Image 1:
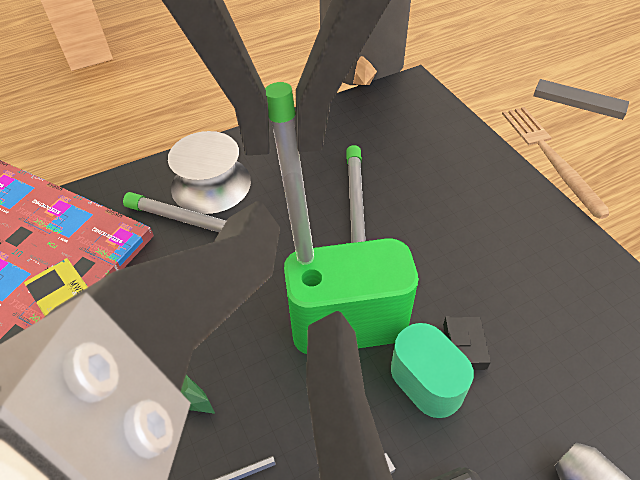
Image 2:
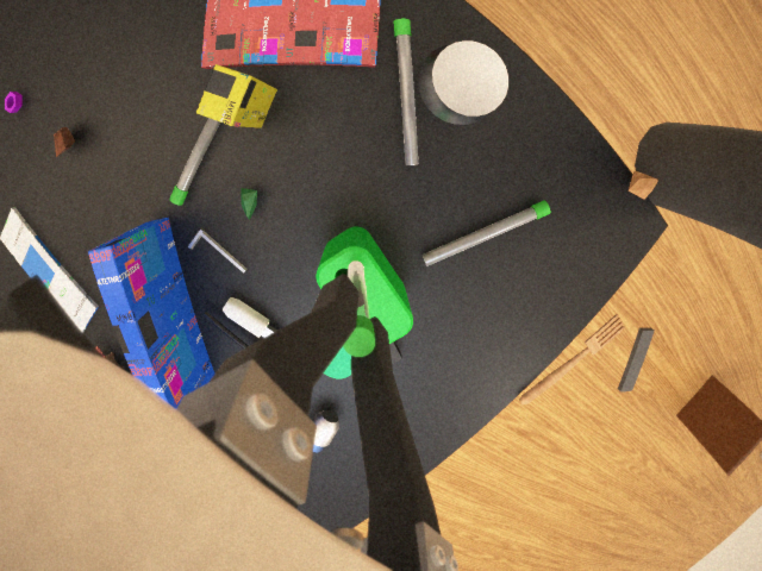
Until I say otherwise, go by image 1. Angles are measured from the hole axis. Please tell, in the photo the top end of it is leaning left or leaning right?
left

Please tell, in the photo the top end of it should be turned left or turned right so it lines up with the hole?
right

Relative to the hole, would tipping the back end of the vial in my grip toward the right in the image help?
Yes

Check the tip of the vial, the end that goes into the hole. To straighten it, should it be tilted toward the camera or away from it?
Away from it

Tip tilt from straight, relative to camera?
4° toward the camera.

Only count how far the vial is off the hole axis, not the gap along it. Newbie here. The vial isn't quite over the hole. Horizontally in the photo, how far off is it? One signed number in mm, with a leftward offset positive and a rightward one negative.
+2.3 mm

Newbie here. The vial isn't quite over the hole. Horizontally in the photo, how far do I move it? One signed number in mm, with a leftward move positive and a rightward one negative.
-2.3 mm

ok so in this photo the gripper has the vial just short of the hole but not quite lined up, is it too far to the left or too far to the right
too far to the left

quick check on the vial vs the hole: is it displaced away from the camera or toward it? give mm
away from the camera, 9.1 mm

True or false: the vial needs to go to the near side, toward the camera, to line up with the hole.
True
